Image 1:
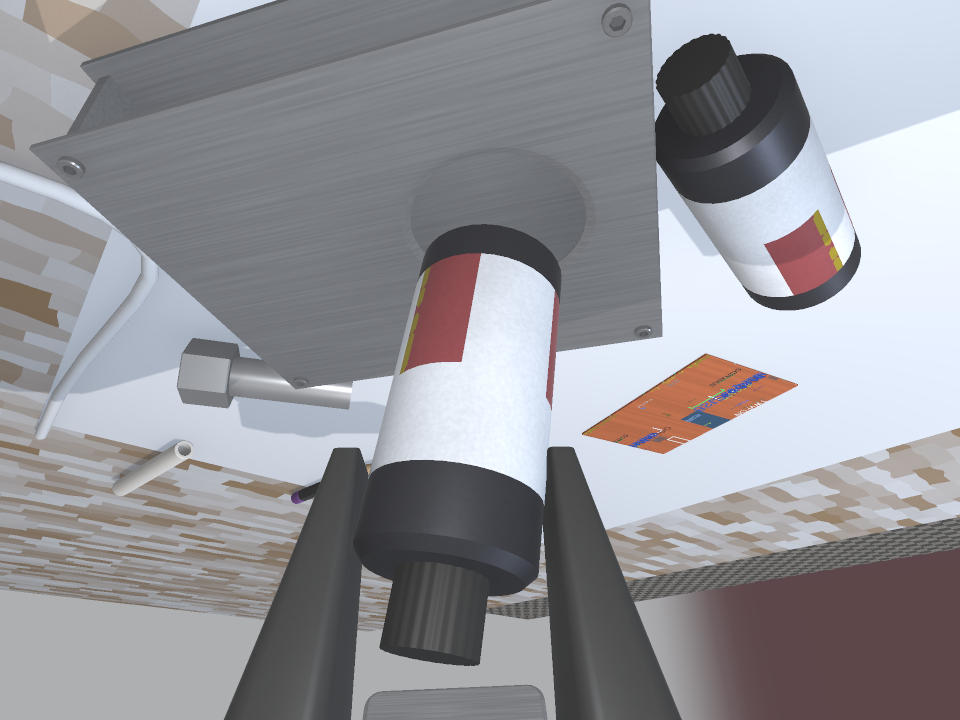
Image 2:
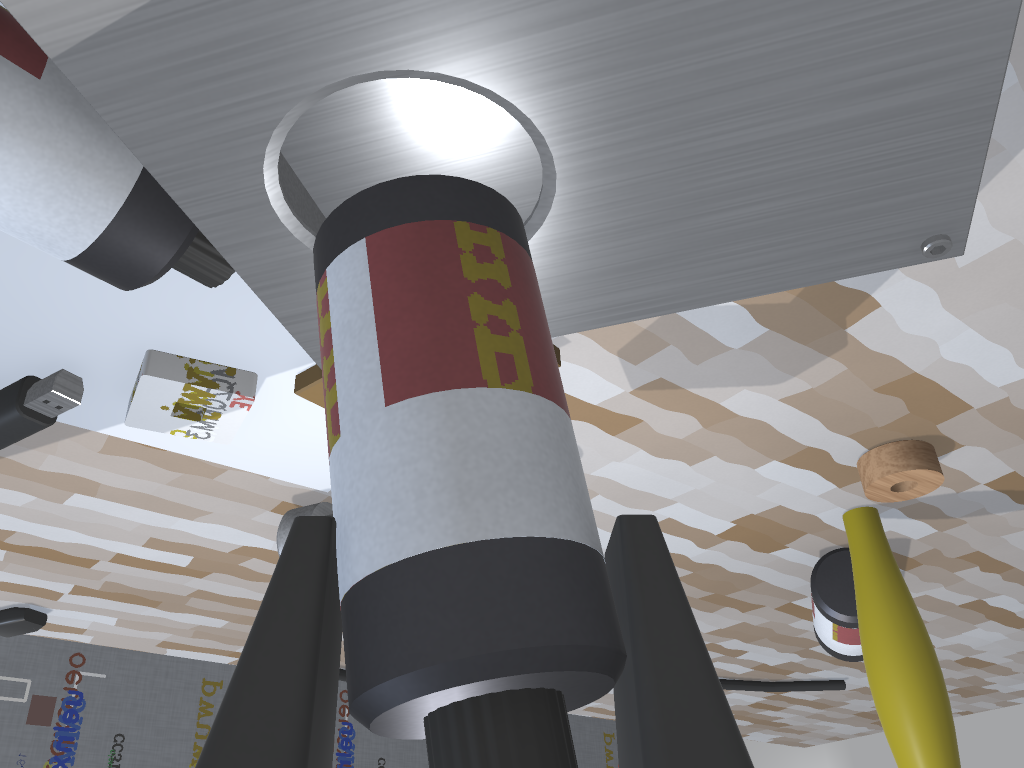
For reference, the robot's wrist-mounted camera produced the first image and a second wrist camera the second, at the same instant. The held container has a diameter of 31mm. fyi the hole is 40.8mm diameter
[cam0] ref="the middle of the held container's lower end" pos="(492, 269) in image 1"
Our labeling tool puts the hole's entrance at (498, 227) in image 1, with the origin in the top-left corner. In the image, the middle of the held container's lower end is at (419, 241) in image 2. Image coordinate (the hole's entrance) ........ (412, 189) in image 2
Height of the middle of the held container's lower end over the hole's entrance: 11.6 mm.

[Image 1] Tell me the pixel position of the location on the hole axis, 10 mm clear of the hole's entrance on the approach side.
(498, 260)

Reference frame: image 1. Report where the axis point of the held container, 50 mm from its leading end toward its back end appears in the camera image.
(458, 478)

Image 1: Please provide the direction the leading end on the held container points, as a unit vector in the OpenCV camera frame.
[0.14, -0.83, 0.54]

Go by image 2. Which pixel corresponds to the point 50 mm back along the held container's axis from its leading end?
(470, 562)

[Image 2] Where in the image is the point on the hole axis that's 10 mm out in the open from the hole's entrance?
(411, 238)

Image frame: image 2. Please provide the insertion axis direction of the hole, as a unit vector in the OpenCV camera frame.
[-0.05, -0.85, 0.53]

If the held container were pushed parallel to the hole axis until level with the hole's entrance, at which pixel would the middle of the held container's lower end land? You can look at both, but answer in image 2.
(420, 183)

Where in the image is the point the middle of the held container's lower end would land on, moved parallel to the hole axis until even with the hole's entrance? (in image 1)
(492, 231)

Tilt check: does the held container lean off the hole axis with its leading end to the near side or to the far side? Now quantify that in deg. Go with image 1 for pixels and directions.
Far side, 1.2 deg

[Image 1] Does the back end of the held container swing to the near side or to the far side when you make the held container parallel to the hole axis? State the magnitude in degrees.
Far side, 1.2 deg

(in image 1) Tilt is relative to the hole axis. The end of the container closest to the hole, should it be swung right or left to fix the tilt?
It should be swung left.

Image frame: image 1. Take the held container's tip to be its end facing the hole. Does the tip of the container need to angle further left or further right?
Further left

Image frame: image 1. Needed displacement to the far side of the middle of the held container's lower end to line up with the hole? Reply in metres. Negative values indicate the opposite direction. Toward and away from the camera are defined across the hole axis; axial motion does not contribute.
-0.0011

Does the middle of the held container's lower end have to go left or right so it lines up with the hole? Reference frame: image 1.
Right

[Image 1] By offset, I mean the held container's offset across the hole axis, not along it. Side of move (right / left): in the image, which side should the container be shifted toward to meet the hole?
Right

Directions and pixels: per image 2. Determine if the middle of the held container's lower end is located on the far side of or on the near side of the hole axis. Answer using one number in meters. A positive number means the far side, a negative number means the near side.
-0.0013

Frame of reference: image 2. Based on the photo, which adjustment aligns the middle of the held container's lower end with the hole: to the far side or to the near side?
Far side

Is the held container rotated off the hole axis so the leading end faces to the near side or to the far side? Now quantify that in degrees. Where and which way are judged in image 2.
Near side, 0.3 deg

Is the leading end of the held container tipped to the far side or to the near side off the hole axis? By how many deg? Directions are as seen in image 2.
Near side, 0.3 deg

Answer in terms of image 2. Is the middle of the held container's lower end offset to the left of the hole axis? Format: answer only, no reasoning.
No

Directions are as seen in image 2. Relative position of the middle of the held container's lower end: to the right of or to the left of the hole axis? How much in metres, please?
Right, 0.0012 m
